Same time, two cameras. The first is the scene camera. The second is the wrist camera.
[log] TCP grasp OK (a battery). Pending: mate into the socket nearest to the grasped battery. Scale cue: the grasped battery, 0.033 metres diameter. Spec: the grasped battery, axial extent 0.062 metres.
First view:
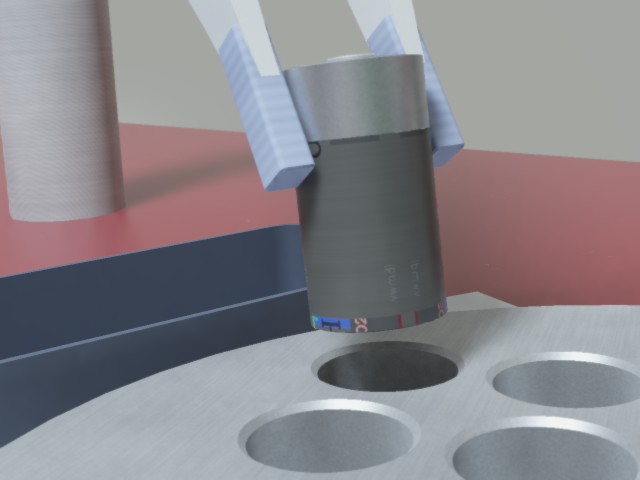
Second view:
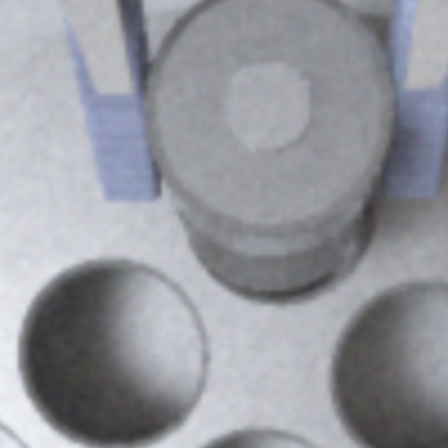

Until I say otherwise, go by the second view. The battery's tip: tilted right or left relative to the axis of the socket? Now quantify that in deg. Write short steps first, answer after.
Tip at x=271, y=199
50 mm back along its center line: x=269, y=129
If it were straight, that would be at x=274, y=168
The difference has a component of 5.1 px left
At about 7.12 px/mm, that's 5.1 / 7.12 = 0.7 mm
Its tail end leans asin(0.7 / 50) = 1° that way, so its tip points right
Answer: 1° right

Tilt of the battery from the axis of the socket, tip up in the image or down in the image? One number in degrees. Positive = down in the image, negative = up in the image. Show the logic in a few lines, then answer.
Tip at x=271, y=199
50 mm back along its center line: x=269, y=129
If it were straight, that would be at x=274, y=168
The difference has a component of 39.8 px up in the image
At about 7.49 px/mm, that's 39.8 / 7.49 = 5.3 mm
Its tail end leans asin(5.3 / 50) = 6° that way, so its tip points down in the image
Answer: 6
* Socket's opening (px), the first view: x=387, y=364
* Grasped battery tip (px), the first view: x=378, y=317
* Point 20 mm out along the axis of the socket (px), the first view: x=384, y=285
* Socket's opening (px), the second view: x=280, y=205
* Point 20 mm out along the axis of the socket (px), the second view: x=282, y=195
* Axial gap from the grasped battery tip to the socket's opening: 12.3 mm
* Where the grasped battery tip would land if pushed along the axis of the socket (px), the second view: x=270, y=204
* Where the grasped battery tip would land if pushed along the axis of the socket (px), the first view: x=380, y=366
